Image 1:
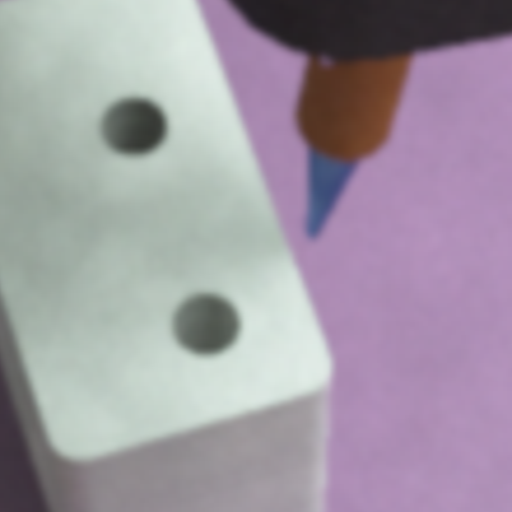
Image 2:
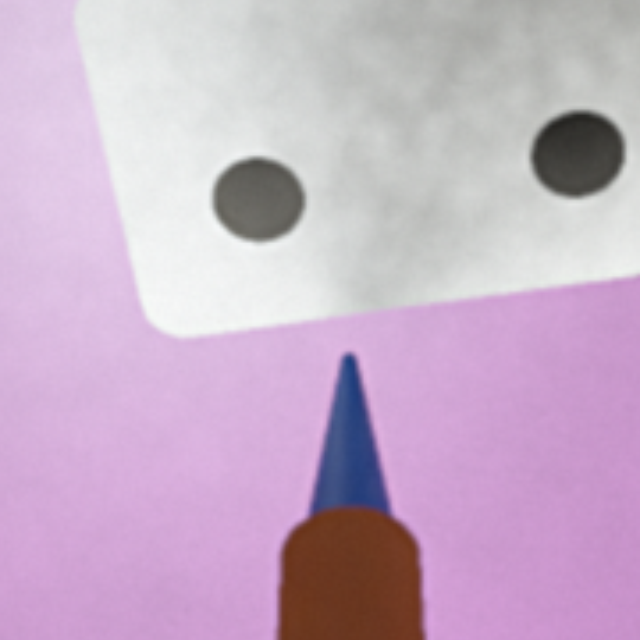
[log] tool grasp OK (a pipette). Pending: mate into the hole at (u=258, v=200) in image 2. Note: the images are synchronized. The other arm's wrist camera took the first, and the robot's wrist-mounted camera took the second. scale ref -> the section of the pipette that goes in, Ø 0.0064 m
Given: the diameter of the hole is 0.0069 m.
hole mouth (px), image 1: [206, 324]
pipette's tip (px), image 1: [312, 233]
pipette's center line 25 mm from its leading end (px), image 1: [349, 95]
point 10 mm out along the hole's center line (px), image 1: [204, 276]
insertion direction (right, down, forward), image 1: [-0.02, 0.36, 0.93]
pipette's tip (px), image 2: [349, 359]
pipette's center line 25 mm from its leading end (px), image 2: [350, 602]
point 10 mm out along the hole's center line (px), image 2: [251, 262]
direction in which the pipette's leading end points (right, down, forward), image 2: [-0.01, -0.57, 0.82]
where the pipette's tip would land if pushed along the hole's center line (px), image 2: [349, 340]
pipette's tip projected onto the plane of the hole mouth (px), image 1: [311, 247]

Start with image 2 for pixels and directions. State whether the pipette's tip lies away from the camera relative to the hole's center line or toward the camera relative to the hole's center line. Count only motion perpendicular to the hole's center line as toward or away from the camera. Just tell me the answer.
away

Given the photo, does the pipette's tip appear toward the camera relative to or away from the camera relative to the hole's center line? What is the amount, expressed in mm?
away, 11.2 mm

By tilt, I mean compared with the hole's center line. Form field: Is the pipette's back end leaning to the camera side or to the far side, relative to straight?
The back end leans 7° to the far side.

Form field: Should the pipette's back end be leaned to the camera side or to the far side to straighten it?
The back end should be leaned 7° to the camera side.
